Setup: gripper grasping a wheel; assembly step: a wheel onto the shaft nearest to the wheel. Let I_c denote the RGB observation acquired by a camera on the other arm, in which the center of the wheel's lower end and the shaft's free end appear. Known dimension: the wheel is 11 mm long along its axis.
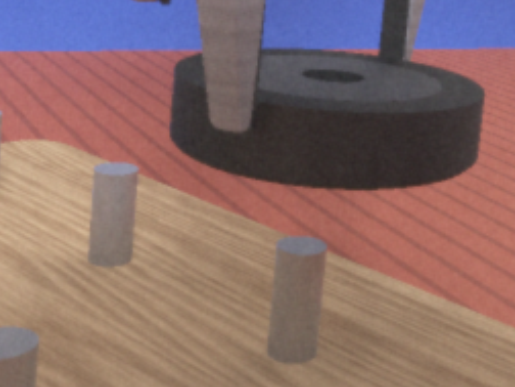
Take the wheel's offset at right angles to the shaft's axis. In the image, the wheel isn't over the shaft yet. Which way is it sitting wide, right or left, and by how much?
Right, 2.6 mm

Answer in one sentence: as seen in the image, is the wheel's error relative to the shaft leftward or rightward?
Its error is rightward.

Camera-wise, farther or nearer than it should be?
Nearer
